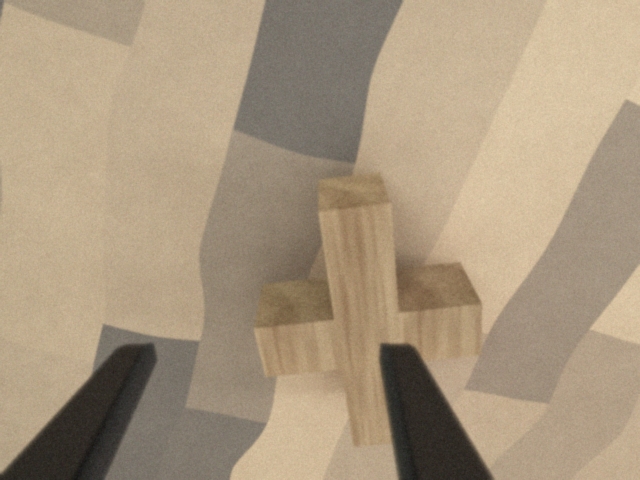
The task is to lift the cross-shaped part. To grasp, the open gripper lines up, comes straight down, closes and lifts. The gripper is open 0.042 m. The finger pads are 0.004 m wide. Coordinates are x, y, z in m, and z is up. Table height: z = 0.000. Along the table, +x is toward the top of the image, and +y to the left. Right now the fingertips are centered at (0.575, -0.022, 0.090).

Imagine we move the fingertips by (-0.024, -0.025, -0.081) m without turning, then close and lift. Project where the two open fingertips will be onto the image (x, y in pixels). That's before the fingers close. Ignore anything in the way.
(304, 255) and (420, 254)

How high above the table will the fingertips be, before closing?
0.008 m

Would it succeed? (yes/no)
yes
